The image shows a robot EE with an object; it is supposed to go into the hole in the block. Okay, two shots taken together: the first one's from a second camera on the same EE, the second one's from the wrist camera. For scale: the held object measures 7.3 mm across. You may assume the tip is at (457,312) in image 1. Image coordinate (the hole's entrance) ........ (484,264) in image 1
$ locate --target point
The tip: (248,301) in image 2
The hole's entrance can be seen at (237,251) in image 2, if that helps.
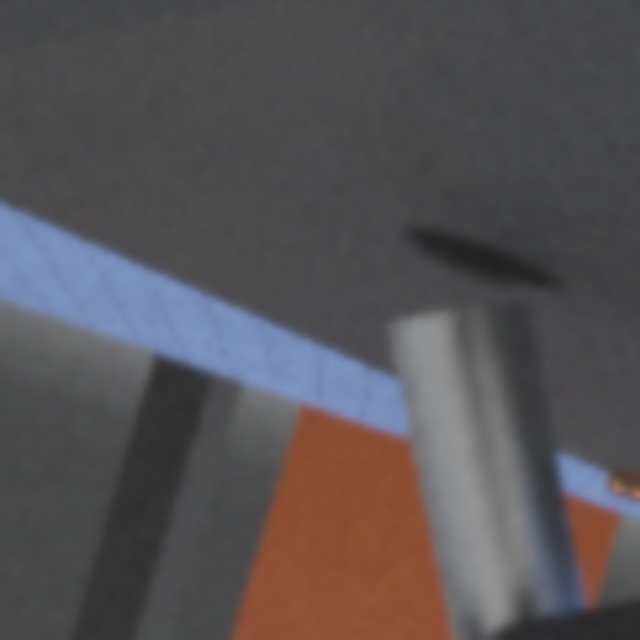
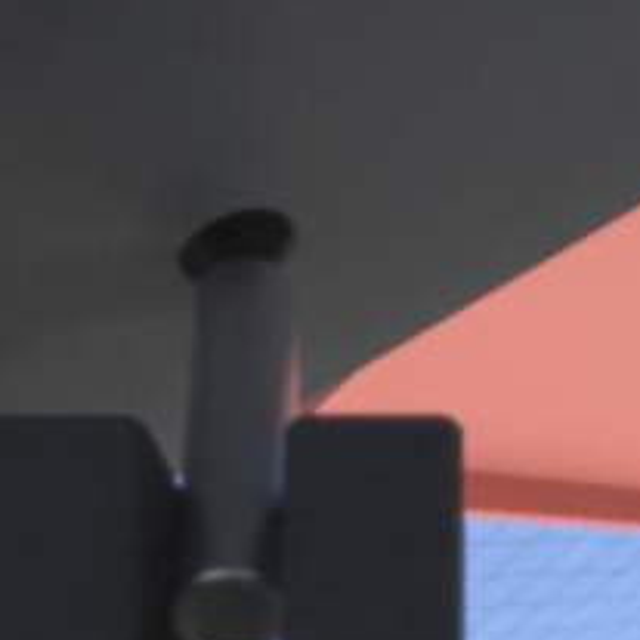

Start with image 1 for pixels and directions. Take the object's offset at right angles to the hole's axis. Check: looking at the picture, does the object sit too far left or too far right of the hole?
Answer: Too far left
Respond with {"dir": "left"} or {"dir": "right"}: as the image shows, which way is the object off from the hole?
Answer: {"dir": "left"}
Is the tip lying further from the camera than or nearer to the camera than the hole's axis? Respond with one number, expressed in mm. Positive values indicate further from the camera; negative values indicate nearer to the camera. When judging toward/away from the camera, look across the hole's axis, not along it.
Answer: -1.7
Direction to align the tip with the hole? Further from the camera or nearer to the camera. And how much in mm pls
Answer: 1.7 mm further
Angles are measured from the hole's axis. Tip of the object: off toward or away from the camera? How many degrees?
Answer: Toward, 9°
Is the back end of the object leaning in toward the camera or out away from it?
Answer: away
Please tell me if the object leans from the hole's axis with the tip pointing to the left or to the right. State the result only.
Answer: left
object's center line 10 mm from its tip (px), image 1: (497,508)
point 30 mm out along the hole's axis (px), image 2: (393,617)
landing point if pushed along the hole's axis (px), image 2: (233,266)
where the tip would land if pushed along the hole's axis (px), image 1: (475,253)
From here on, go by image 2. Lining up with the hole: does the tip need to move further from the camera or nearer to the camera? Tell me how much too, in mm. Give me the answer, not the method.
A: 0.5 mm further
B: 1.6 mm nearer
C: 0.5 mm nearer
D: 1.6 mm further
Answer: B
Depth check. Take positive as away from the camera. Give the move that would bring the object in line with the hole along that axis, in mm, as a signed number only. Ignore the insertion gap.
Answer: -1.6
